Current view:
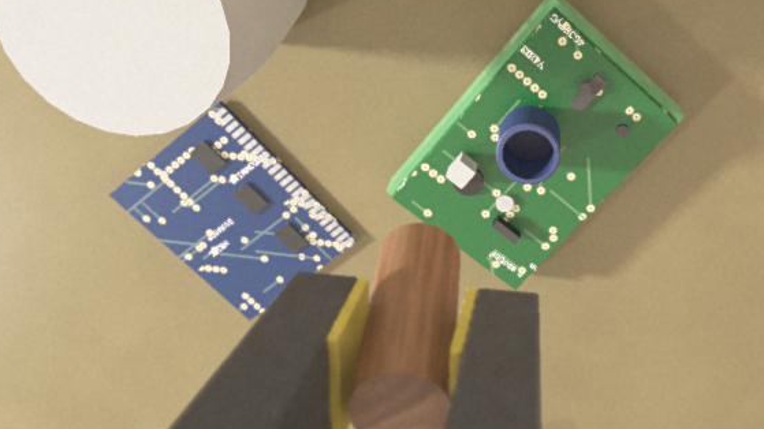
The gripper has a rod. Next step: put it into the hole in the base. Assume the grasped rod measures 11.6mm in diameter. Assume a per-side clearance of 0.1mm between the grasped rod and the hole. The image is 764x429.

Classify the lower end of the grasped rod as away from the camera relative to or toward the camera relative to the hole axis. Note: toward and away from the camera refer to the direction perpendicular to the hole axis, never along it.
toward
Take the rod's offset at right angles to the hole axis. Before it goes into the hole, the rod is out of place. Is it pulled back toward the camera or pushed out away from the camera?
Pulled back
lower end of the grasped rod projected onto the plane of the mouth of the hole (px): (467, 104)
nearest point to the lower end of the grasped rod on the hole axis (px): (512, 324)
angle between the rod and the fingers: 8 deg
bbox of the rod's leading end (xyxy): [380, 222, 460, 290]
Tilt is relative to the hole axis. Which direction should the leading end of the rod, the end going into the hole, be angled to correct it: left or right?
right
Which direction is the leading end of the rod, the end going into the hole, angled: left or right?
left
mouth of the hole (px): (528, 155)
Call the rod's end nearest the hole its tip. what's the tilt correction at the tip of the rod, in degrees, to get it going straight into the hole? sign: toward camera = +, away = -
-4°
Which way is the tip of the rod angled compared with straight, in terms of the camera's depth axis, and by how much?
Toward the camera, 4°
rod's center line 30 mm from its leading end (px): (403, 388)
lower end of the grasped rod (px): (420, 257)
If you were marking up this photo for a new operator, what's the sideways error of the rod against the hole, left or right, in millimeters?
Left, 15 mm
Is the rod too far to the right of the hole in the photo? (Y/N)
N
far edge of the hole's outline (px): (523, 179)
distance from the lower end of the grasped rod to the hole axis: 17 mm
